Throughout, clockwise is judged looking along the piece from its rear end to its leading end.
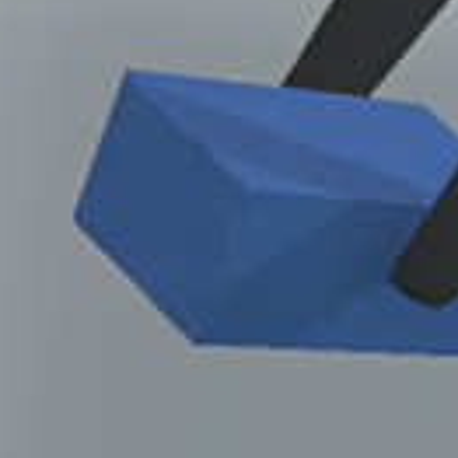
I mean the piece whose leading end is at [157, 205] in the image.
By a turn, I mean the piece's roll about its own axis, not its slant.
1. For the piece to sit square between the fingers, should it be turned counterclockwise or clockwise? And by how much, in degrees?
Clockwise, 16 degrees
